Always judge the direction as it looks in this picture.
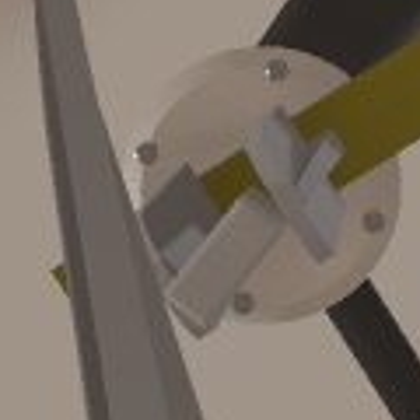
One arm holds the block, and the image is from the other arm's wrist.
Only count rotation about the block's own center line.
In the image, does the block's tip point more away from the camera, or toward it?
toward
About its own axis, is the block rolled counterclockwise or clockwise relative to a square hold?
counterclockwise
